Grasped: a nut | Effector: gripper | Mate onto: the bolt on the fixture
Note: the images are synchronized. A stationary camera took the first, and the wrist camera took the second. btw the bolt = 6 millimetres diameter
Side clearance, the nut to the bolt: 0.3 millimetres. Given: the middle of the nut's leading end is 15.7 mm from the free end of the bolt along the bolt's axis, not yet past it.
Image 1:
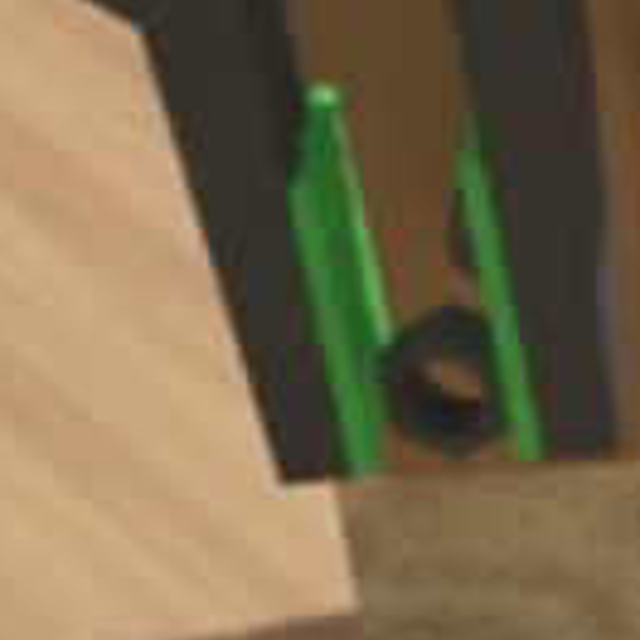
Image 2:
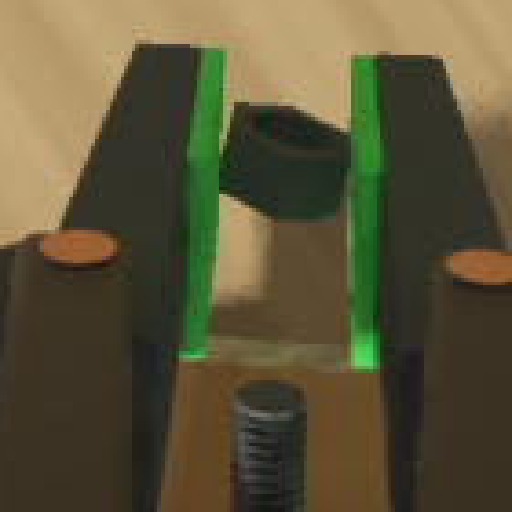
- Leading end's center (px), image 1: (464, 360)
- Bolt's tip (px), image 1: (483, 251)
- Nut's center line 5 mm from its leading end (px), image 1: (443, 398)
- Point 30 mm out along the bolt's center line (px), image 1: (446, 472)
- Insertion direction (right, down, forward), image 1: [0.04, -0.53, 0.85]
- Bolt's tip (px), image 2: (270, 396)
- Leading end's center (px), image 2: (276, 194)
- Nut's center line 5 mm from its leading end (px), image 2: (291, 132)
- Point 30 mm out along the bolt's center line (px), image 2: (281, 9)
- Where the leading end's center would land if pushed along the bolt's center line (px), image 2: (270, 397)
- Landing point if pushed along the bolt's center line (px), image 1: (483, 249)
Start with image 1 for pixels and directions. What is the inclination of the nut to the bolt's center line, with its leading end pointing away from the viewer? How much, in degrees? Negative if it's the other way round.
-3
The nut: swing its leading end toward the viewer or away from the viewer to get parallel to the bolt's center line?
Away
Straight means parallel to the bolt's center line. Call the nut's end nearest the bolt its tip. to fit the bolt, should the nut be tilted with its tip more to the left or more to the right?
left
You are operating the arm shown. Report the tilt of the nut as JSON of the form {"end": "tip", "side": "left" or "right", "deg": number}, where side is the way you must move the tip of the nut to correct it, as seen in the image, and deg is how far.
{"end": "tip", "side": "left", "deg": 12}
